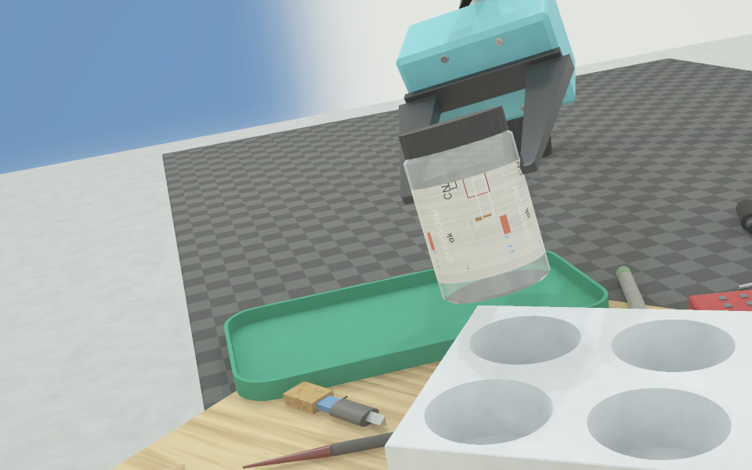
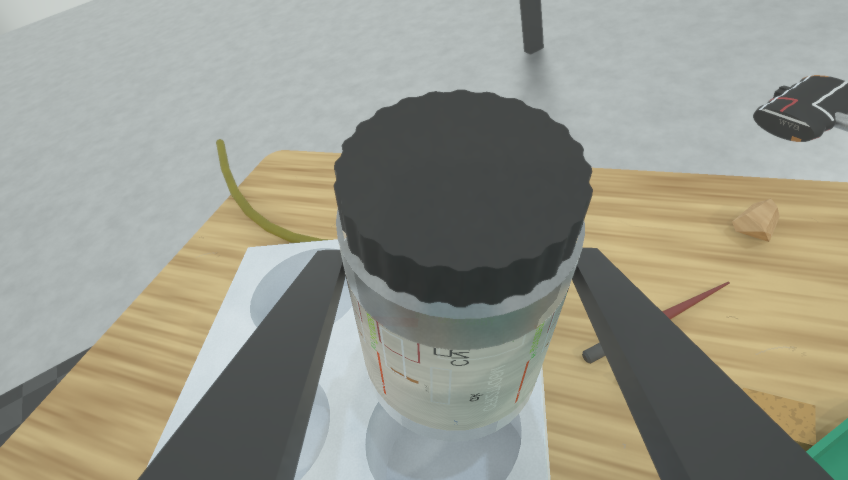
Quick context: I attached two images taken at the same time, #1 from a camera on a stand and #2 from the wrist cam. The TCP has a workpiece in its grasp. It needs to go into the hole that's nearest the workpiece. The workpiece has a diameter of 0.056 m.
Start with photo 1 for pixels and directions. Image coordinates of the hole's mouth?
(524, 338)
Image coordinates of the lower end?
(496, 285)
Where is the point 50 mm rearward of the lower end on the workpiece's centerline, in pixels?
(469, 191)
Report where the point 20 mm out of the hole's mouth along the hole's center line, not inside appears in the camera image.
(520, 303)
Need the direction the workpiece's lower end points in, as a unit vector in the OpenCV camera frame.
[0.29, 0.95, 0.12]
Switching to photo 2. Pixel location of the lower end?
(451, 358)
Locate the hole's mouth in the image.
(441, 430)
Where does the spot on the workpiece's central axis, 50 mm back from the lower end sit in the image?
(456, 269)
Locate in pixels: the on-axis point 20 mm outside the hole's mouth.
(430, 403)
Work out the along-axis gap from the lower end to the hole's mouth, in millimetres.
33 mm
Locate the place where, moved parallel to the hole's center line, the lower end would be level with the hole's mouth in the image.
(467, 408)
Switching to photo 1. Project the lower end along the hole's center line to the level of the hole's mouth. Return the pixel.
(503, 345)
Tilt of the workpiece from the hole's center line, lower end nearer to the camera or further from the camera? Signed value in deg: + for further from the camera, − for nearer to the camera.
-9
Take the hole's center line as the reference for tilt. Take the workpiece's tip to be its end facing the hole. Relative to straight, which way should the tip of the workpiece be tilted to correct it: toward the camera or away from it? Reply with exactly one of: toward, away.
away
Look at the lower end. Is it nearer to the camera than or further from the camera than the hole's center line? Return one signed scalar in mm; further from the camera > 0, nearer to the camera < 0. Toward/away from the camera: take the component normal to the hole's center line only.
-6
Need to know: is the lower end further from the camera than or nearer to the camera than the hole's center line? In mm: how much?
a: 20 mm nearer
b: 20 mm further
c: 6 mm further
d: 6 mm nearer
d
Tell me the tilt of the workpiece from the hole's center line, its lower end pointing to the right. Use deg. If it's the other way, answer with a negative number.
10
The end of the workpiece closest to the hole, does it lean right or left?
It leans right.
